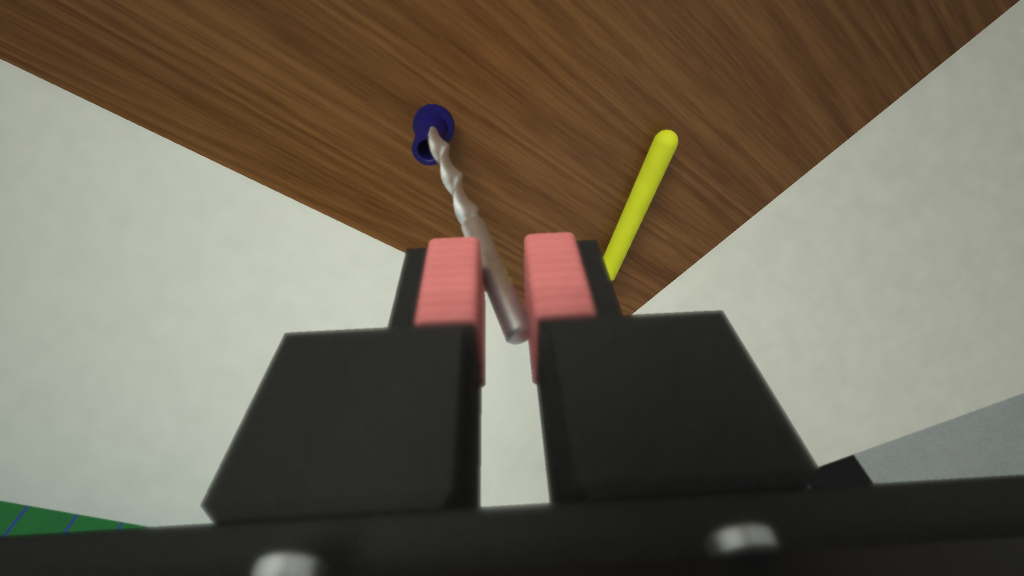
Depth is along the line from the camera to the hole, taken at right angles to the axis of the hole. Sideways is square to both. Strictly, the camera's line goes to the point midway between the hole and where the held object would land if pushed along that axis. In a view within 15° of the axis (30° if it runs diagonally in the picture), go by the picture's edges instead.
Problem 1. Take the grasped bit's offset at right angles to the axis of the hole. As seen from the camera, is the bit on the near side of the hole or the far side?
near

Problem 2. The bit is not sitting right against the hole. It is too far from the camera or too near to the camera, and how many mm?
Too near to the camera, by 8 mm.

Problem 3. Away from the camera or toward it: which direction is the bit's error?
Toward the camera.

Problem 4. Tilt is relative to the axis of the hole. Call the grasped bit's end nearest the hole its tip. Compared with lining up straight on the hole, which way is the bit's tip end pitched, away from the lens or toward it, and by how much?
Toward the lens, 3°

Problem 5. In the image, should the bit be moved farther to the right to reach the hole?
No

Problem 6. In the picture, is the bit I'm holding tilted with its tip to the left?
Yes

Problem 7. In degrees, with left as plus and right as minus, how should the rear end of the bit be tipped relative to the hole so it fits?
+19°
